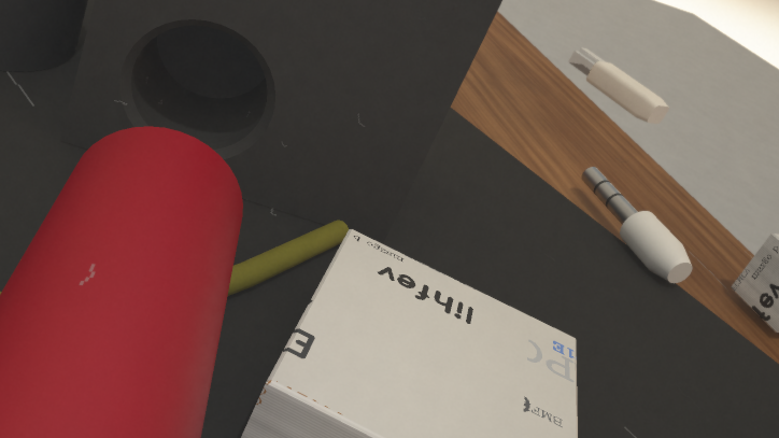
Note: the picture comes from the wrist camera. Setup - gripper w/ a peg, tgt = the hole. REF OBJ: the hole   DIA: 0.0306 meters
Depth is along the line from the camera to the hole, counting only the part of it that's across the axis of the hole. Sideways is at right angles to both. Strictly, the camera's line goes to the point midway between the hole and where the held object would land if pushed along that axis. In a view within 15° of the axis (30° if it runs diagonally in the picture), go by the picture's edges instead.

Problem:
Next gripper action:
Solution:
It's lined up and straight, so push it straight in.
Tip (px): [157, 203]
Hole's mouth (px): [198, 93]
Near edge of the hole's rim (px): [220, 33]
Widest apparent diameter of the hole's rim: 139 px
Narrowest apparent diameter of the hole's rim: 123 px
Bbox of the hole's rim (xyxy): [129, 28, 266, 154]
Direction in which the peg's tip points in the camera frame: [-0.01, -0.47, 0.88]
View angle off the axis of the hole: 26°
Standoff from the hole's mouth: 47 mm
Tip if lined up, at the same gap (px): [157, 203]
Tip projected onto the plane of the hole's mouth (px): [198, 93]
